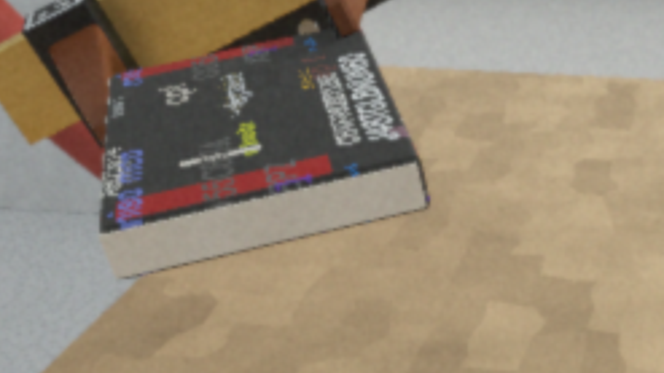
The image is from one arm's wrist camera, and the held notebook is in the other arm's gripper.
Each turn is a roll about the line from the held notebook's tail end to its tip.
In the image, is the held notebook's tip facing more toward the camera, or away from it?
Toward
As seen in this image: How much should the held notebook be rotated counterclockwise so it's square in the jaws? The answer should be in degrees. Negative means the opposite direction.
14
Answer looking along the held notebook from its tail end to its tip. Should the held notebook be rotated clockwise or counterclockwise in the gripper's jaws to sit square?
Clockwise
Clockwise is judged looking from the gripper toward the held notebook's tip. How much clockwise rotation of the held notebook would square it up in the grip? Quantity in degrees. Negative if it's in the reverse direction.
14
